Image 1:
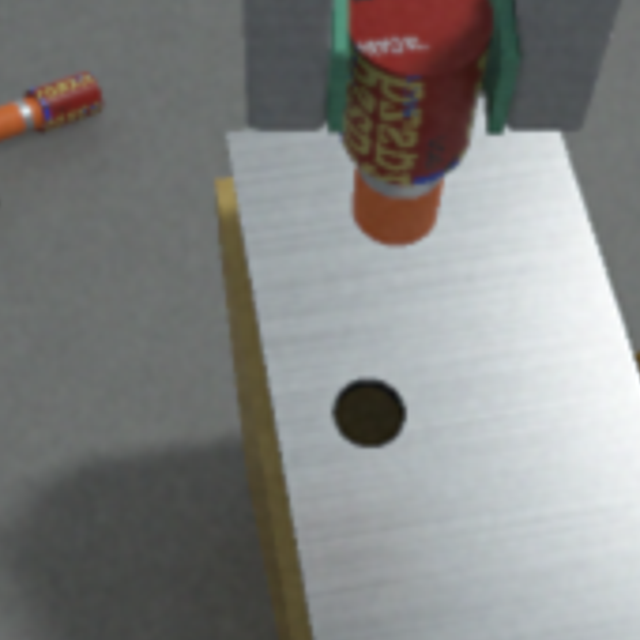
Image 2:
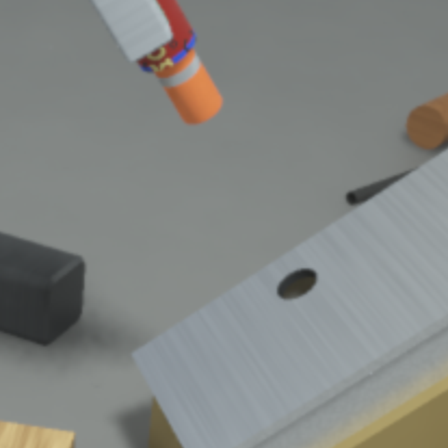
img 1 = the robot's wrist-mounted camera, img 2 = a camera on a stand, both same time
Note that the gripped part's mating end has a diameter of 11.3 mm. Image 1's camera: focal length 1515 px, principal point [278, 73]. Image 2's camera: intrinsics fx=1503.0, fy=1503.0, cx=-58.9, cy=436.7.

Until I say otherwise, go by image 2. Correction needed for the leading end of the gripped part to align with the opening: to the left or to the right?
left
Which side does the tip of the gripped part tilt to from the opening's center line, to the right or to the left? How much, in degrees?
0°
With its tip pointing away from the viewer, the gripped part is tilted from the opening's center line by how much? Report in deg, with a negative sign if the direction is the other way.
0
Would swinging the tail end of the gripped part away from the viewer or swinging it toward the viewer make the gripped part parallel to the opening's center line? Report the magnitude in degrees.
0°
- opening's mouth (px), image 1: [369, 412]
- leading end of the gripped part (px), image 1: [394, 210]
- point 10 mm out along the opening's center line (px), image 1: [372, 388]
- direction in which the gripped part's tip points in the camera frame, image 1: [0.00, 0.57, 0.82]
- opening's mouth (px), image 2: [297, 283]
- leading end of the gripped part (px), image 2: [203, 110]
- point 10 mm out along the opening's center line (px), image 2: [282, 259]
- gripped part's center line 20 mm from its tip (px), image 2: [168, 51]
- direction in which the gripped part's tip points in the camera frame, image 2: [0.54, 0.63, 0.55]
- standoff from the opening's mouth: 64.6 mm
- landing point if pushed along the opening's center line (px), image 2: [302, 281]
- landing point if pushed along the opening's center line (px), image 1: [369, 402]
